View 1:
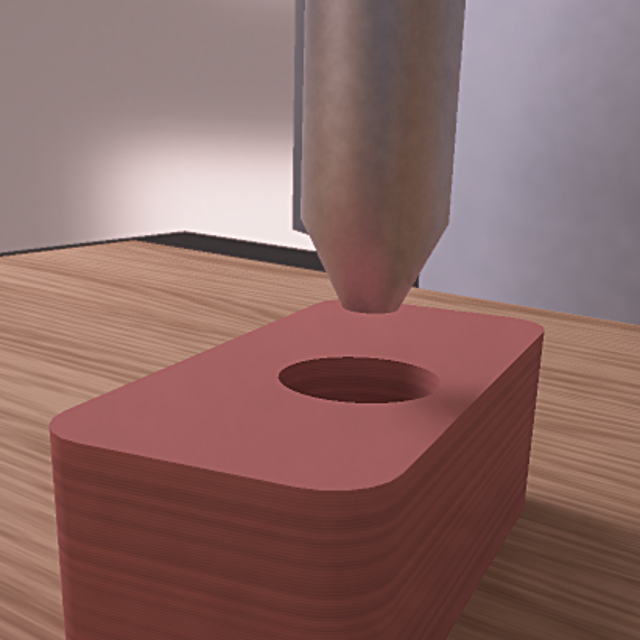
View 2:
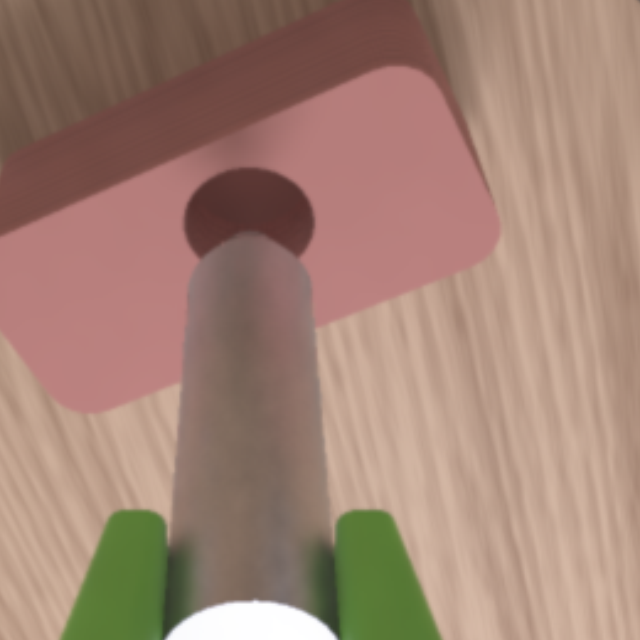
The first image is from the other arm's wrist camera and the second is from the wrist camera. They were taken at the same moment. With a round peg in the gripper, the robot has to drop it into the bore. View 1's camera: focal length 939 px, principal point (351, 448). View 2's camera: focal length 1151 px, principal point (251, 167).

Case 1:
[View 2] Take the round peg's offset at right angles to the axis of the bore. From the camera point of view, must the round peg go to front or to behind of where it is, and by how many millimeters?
To behind, 2 mm
